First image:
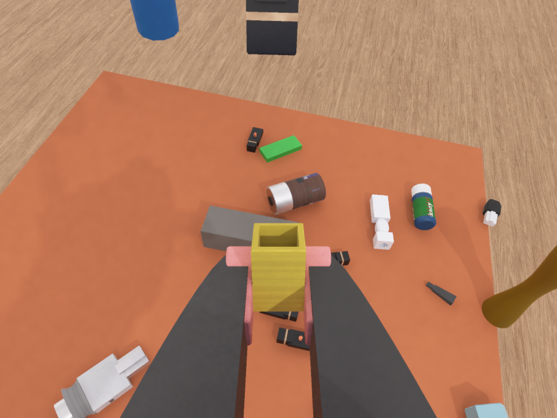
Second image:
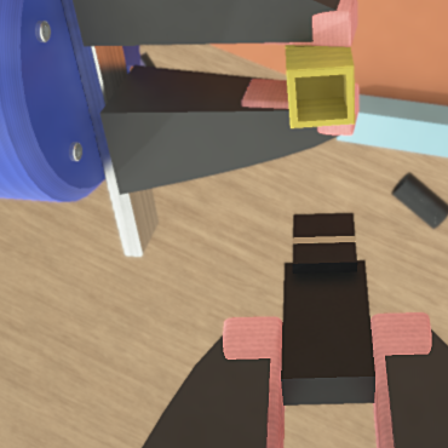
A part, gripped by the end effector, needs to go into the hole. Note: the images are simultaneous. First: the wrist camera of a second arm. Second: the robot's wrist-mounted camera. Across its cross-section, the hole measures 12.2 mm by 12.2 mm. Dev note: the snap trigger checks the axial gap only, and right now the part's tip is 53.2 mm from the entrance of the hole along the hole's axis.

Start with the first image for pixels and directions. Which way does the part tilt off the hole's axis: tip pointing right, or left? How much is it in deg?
Left, 1 deg
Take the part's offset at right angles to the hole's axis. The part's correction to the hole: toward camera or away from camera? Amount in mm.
Away from camera, 2.5 mm.
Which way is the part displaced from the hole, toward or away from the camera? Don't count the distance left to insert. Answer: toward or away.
toward
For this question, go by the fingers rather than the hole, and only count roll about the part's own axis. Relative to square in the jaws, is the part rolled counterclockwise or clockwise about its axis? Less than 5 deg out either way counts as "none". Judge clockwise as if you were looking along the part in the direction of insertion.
none
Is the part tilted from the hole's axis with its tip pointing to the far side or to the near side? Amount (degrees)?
Far side, 2 deg
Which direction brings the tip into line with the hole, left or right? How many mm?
Right, 1.5 mm
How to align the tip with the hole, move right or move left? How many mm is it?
Right, 1.5 mm
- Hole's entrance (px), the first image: (278, 235)
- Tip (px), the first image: (272, 51)
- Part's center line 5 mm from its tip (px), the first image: (272, 27)
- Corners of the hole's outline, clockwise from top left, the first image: (259, 225), (297, 225), (299, 246), (257, 246)
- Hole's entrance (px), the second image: (321, 98)
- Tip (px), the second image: (323, 234)
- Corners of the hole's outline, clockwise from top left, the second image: (294, 77), (346, 74), (347, 118), (297, 121)
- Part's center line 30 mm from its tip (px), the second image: (327, 358)
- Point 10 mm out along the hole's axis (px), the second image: (324, 120)
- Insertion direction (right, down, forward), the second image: [-0.05, -0.62, 0.79]
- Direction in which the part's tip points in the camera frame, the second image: [-0.01, -0.64, 0.77]
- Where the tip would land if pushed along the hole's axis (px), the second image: (310, 93)
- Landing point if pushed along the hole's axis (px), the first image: (273, 240)
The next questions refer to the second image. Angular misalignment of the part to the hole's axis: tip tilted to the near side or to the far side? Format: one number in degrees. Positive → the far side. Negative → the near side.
-1
